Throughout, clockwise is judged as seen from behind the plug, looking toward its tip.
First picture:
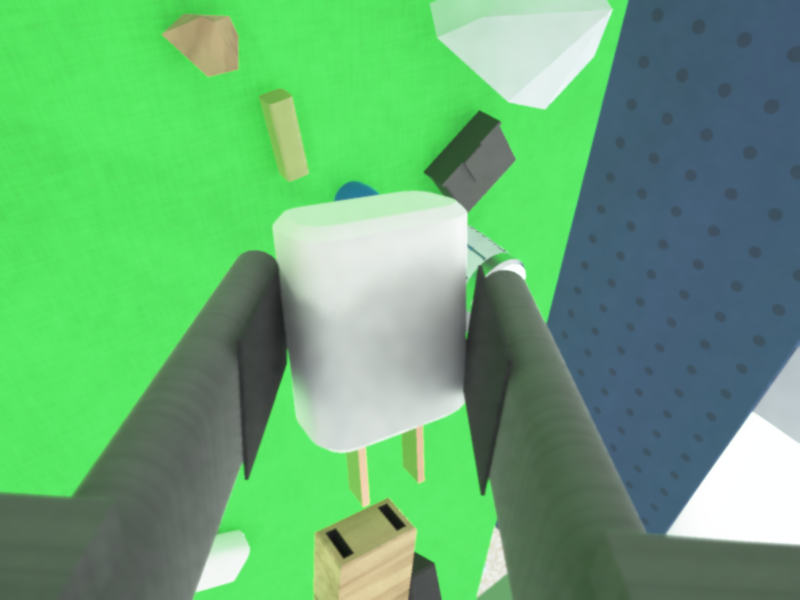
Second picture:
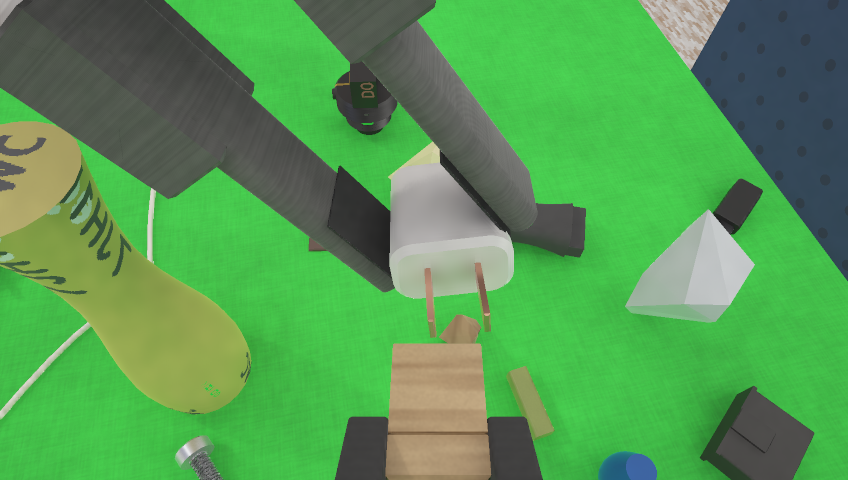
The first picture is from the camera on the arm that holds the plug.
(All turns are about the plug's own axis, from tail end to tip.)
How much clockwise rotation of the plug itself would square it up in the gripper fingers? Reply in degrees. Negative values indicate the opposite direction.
30
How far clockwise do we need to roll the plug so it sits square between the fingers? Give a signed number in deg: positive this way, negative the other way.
30
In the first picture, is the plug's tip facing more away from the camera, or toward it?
Away
